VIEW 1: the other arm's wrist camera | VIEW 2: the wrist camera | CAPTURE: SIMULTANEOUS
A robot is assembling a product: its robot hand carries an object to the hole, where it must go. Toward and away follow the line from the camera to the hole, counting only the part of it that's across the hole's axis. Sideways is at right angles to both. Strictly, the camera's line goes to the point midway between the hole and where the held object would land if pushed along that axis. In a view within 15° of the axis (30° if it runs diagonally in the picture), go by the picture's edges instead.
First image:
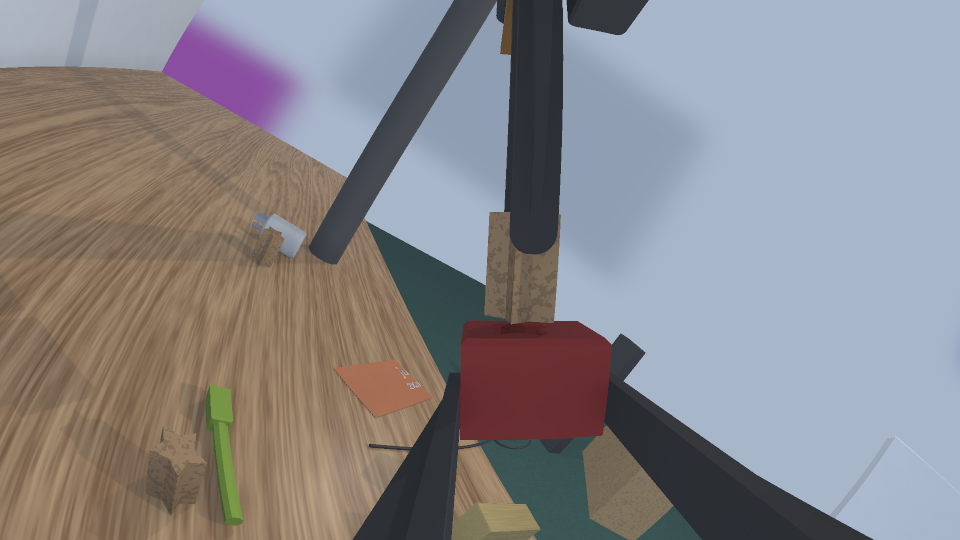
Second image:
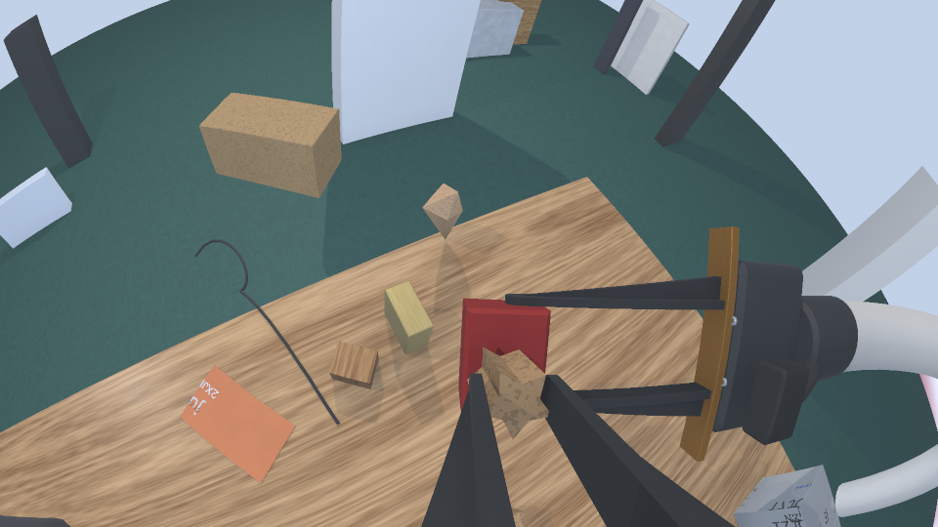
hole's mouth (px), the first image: (515, 328)
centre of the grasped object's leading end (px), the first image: (521, 317)
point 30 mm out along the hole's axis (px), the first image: (517, 238)
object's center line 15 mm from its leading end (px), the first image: (524, 273)
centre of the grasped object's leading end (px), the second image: (497, 372)
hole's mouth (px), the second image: (505, 375)
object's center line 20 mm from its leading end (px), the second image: (508, 389)
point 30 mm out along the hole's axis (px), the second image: (518, 404)
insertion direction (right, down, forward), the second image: [-0.06, -0.03, 1.00]
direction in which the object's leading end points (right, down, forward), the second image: [-0.11, -0.01, 0.99]
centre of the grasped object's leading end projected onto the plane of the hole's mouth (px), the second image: (496, 370)
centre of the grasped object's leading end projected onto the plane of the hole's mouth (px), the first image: (520, 326)
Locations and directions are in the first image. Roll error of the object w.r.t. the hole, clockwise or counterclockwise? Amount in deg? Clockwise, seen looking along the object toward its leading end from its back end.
counterclockwise, 15 degrees
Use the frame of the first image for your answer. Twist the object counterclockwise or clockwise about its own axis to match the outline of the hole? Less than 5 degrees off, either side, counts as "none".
clockwise
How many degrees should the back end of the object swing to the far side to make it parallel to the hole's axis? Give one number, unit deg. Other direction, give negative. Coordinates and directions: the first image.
3
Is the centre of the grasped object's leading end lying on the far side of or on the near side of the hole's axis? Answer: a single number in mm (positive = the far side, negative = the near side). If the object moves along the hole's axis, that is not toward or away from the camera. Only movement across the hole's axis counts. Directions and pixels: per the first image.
4.0
